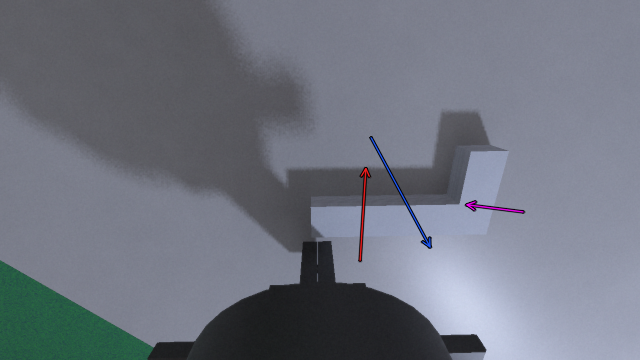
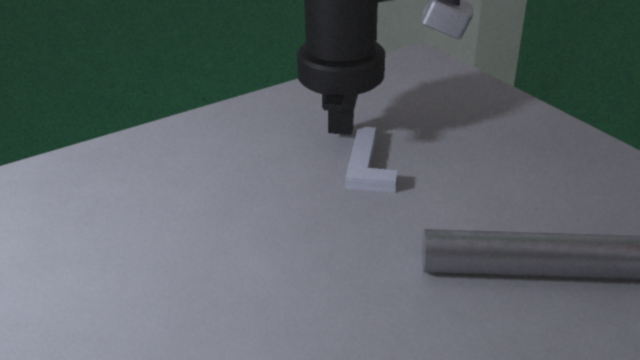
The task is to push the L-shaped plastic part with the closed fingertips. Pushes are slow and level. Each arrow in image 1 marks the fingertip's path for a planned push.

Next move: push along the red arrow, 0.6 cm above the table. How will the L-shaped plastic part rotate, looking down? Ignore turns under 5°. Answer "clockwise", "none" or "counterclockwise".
clockwise
